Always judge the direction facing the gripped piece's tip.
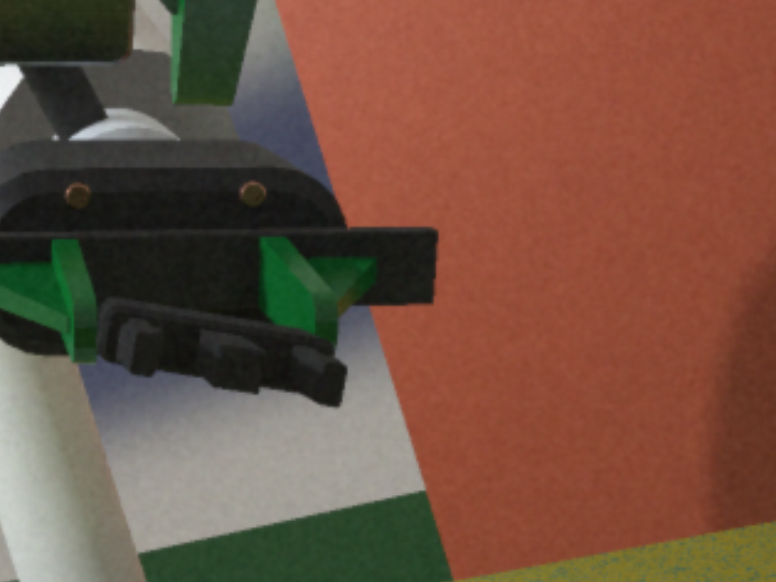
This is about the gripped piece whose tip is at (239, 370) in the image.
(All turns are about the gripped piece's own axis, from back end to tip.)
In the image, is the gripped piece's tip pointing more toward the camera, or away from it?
Toward

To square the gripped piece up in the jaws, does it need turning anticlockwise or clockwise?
Anticlockwise

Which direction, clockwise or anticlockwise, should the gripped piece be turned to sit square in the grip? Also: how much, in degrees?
10° anticlockwise
